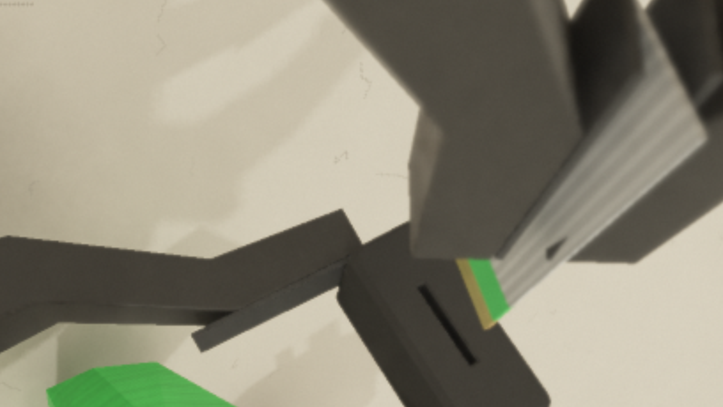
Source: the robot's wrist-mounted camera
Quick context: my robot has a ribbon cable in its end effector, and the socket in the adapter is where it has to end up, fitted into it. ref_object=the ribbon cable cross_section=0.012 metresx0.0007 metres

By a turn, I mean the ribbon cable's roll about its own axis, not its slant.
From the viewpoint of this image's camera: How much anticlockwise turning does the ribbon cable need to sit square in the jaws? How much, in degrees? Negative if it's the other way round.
-19.9
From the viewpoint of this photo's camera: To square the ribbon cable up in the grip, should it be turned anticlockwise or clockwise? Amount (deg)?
19.9 degrees clockwise
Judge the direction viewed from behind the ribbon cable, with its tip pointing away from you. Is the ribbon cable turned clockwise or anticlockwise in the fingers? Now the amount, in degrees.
19.9 degrees anticlockwise
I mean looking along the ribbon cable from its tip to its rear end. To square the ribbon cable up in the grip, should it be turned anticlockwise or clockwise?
Anticlockwise
